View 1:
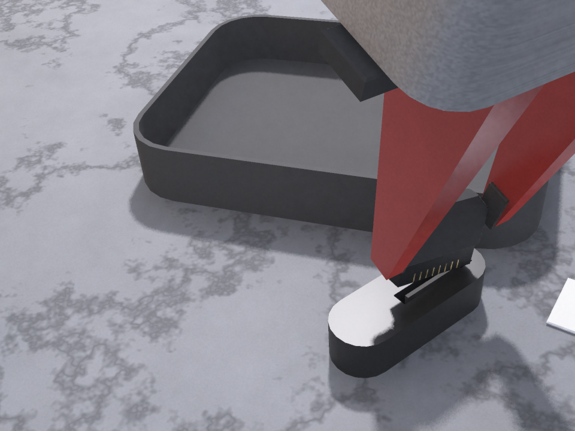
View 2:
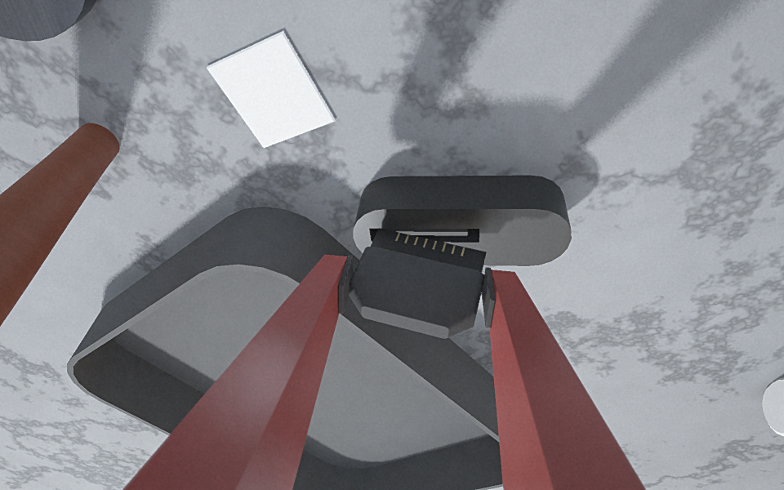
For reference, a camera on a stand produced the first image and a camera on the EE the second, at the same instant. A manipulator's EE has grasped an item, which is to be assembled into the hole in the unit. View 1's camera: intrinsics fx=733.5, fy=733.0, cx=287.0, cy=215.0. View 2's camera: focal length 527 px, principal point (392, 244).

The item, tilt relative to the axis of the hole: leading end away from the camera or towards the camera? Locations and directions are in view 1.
Towards
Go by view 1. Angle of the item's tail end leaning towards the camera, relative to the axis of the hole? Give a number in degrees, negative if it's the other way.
-9
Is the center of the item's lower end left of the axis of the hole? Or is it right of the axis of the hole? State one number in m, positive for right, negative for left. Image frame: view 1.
-0.0013
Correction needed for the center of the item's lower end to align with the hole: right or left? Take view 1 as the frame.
Right
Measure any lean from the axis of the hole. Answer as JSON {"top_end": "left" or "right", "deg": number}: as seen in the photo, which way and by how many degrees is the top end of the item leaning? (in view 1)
{"top_end": "right", "deg": 7}
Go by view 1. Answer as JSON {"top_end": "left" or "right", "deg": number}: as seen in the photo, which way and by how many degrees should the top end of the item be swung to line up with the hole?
{"top_end": "left", "deg": 7}
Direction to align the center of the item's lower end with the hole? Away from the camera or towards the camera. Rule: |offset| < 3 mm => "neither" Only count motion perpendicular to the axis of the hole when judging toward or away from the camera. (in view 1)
neither
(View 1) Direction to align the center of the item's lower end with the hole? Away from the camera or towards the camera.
Away
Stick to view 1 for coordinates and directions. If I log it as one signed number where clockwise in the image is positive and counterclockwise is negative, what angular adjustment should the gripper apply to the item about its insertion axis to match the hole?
-6°
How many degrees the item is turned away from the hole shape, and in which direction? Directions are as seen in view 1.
6° clockwise
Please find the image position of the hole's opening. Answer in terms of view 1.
(433, 277)
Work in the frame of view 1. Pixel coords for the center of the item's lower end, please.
(430, 271)
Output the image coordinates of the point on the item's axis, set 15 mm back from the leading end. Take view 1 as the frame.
(438, 236)
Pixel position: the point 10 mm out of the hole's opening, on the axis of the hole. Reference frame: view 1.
(435, 256)
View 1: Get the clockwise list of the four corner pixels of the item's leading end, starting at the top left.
(388, 279), (460, 256), (469, 264), (397, 288)
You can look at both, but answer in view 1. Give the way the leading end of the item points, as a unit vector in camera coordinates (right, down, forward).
[-0.09, 0.84, 0.53]
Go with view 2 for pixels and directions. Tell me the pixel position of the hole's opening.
(424, 235)
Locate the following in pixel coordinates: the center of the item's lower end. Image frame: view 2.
(431, 244)
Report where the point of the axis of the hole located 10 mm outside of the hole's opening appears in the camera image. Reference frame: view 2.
(422, 258)
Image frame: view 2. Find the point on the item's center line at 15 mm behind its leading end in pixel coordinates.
(418, 281)
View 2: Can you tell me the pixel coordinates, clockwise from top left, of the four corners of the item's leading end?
(379, 227), (486, 251), (484, 262), (378, 238)
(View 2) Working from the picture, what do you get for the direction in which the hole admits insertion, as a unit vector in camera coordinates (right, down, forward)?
[0.10, -0.69, 0.72]
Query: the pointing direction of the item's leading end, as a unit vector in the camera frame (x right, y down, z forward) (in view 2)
[0.29, -0.68, 0.67]
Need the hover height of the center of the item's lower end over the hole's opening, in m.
0.0045
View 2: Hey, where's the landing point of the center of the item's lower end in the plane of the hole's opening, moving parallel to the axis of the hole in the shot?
(431, 234)
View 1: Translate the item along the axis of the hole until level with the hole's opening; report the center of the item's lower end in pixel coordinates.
(429, 281)
